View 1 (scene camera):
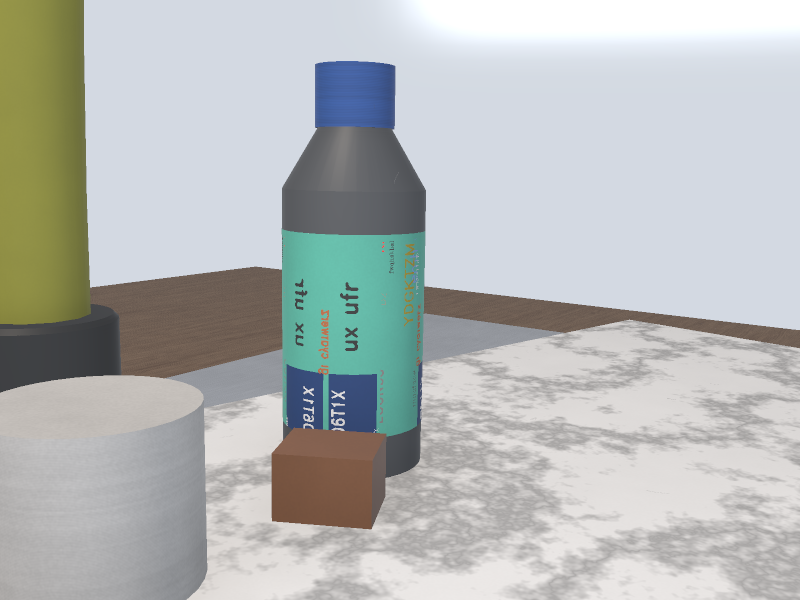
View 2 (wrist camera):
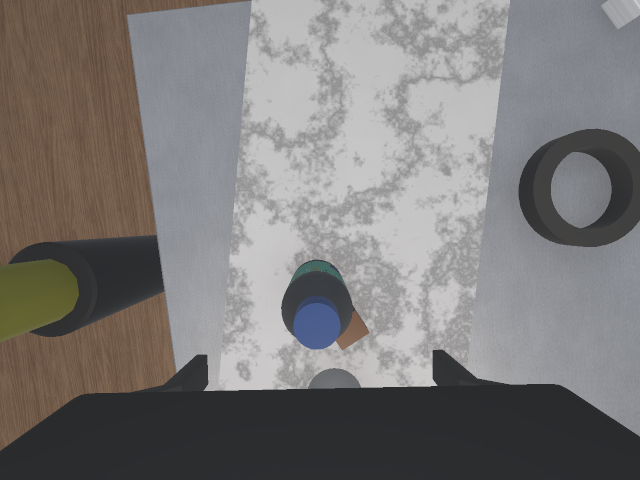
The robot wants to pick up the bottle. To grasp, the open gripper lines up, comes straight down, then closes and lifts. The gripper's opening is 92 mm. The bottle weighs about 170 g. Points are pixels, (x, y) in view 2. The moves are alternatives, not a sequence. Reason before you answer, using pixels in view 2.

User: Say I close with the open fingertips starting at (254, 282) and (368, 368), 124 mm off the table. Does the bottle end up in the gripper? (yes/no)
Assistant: Way in: clear.
The fingers overlap it by 17 mm from their tips.
Width at the pads: 27 mm
Once gripped, the pads press on it head-on.
Weight: about 170 g
Center of mass: (317, 297), 6 mm horizontally from the middle of where it's gripped
The pads can hold that.
Answer: yes

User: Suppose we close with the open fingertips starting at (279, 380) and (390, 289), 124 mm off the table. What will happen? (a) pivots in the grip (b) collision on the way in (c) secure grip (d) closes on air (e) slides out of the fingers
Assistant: Way in: clear.
The fingers overlap it by 17 mm from their tips.
They meet a corner or a slope.
That's too steep for friction to hold.
Answer: e

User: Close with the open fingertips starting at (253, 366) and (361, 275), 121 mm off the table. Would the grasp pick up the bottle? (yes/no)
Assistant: Way in: clear.
The fingers overlap it by 20 mm from their tips.
Width at the pads: 28 mm
Once gripped, the pads press on it head-on.
Weight: about 170 g
Center of mass: (317, 297), 3 mm horizontally from the middle of where it's gripped
The pads can hold that.
Answer: yes
